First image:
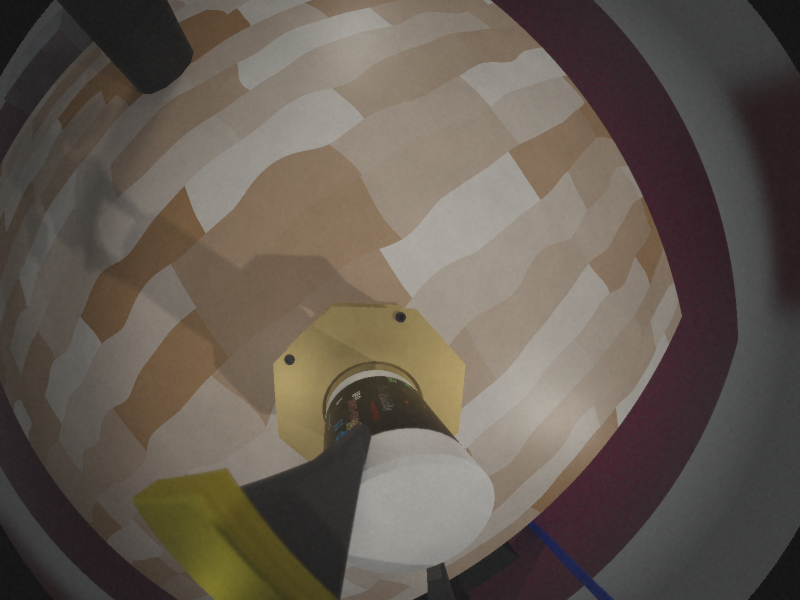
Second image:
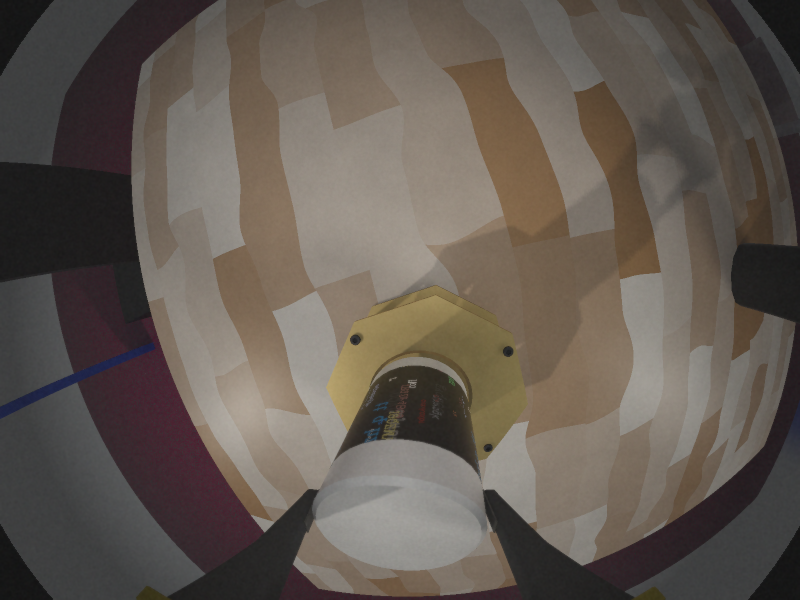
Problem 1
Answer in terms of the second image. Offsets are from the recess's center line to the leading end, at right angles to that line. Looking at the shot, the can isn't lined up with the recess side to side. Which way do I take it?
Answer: Right
